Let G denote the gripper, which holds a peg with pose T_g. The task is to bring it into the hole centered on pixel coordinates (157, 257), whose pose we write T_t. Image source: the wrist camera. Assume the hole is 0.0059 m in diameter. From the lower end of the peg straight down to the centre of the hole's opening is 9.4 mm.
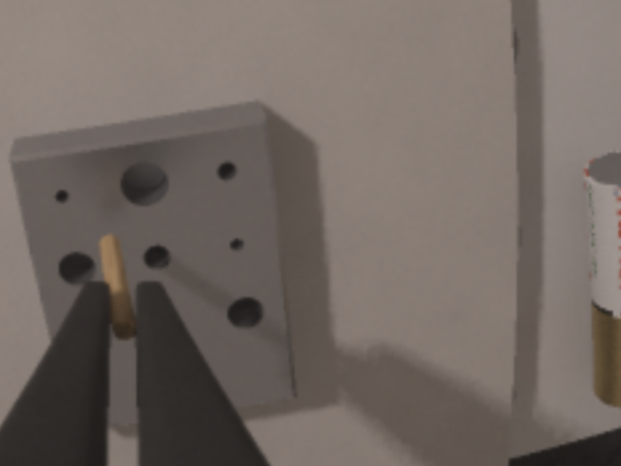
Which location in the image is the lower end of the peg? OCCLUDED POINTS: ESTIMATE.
x=109, y=242
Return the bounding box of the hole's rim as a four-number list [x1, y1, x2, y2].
[143, 245, 170, 269]
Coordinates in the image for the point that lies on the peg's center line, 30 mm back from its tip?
x=123, y=323
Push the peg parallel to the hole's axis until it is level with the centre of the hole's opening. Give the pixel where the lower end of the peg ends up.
x=110, y=223
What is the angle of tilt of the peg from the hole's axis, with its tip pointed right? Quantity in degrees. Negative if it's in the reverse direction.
-5.4
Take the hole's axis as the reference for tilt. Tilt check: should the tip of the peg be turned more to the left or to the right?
right
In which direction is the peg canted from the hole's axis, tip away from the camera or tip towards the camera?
towards
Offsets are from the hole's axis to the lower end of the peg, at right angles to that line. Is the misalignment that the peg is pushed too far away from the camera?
No
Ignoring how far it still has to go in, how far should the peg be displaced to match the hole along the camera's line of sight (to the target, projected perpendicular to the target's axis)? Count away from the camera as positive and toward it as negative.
+8.5 mm
